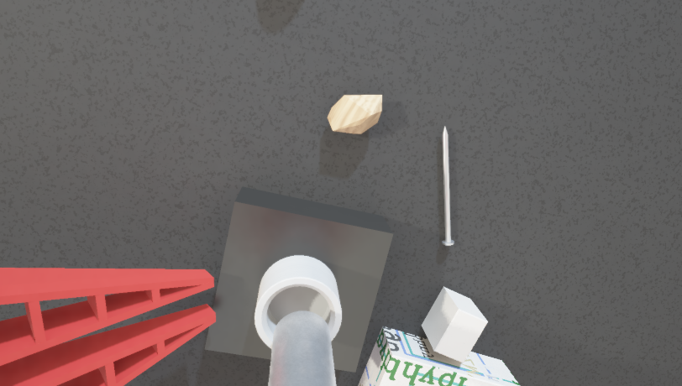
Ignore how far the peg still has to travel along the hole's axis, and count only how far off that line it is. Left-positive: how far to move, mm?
1 mm
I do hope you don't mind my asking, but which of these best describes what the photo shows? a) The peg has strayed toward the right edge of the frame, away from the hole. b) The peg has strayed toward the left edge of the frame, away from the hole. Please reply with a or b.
a
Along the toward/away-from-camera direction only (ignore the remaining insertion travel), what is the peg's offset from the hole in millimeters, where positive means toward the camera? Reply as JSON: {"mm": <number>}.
{"mm": -5}
